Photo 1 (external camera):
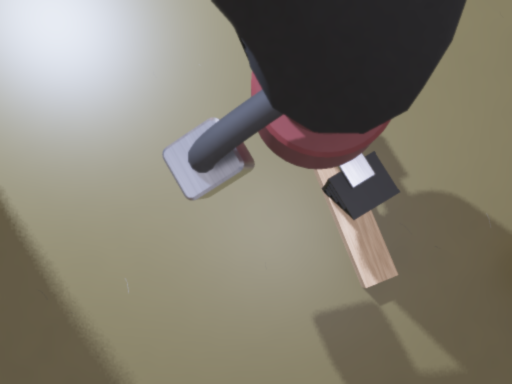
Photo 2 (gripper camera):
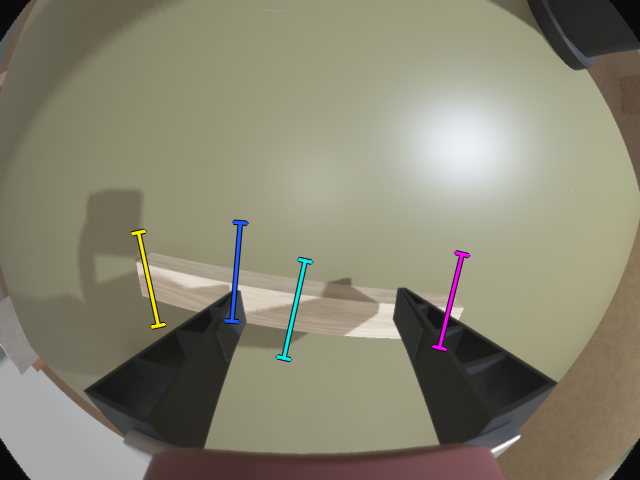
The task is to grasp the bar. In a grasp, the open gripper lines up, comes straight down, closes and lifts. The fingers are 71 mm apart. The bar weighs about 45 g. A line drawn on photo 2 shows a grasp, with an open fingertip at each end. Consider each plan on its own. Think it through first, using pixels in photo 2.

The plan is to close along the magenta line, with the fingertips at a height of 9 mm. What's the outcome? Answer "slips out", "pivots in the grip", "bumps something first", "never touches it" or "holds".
Open fingertips: (462, 254) and (439, 347)
Way in: clear.
The fingers overlap it by 8 mm from their tips.
Width at the pads: 25 mm
Once gripped, the pads press on it about 5° from head-on.
Weight: about 45 g
Center of mass: (297, 304), 94 mm horizontally from the middle of where it's gripped
The pads can hold that.
Answer: holds

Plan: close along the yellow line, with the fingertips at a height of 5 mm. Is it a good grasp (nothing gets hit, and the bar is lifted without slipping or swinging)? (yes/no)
Open fingertips: (158, 325) and (138, 232)
Way in: clear.
The fingers overlap it by 12 mm from their tips.
Width at the pads: 23 mm
Once gripped, the pads press on it head-on.
Weight: about 45 g
Center of mass: (297, 304), 97 mm horizontally from the middle of where it's gripped
The pads can hold that.
Answer: yes
